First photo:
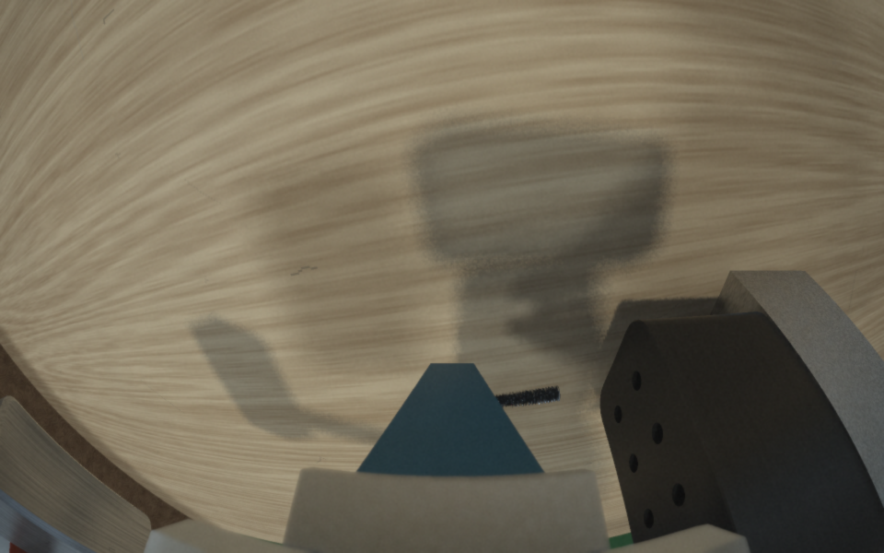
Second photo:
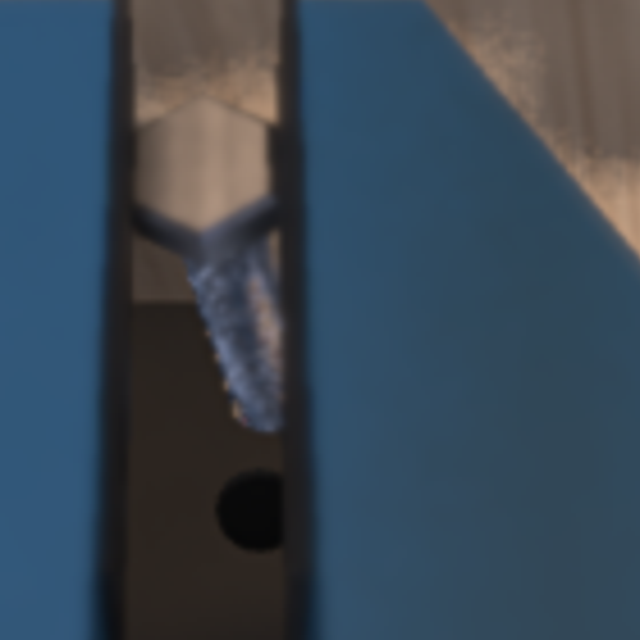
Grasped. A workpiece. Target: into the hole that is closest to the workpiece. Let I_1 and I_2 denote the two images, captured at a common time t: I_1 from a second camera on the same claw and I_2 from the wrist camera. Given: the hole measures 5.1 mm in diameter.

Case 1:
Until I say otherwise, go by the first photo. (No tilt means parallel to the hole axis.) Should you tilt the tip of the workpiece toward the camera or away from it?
away

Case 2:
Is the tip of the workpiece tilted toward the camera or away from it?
toward

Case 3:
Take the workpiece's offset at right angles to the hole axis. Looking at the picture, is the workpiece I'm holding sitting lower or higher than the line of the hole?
lower

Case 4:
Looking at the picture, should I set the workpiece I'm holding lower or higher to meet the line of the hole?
higher

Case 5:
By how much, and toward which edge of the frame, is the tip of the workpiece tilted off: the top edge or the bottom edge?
5° toward the top edge

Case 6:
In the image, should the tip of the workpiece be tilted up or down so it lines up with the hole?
down

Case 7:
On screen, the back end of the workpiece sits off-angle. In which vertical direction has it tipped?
Down

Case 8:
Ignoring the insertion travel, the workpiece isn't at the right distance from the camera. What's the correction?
Move it farther from the camera.

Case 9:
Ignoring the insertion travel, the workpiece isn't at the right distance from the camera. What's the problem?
It's too close to the camera.

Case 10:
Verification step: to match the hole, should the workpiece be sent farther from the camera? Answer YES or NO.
YES
